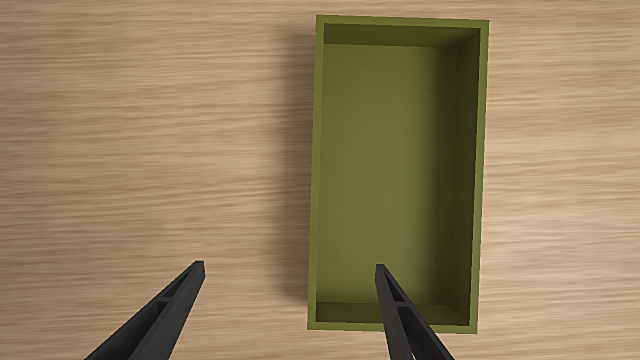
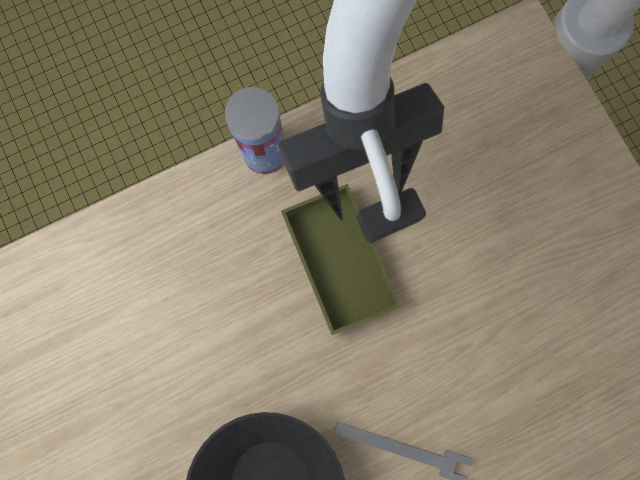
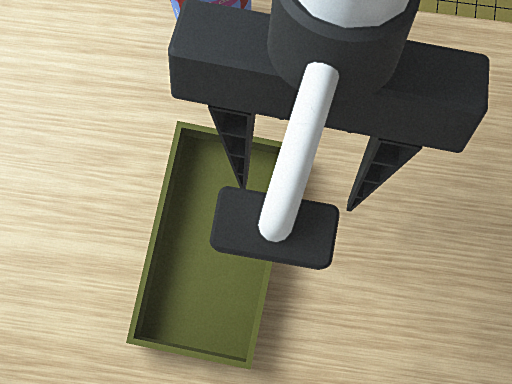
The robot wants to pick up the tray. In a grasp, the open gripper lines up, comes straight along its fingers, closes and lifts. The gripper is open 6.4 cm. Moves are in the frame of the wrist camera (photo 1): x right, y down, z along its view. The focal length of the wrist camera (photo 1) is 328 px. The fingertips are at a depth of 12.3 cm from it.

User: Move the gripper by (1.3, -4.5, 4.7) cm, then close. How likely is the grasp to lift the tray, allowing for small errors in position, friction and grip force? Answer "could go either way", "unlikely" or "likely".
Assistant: likely

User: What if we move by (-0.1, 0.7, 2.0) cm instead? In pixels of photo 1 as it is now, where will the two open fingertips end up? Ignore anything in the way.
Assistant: (219, 271) and (366, 274)

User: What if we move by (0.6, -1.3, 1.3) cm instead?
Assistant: (231, 227) and (385, 230)
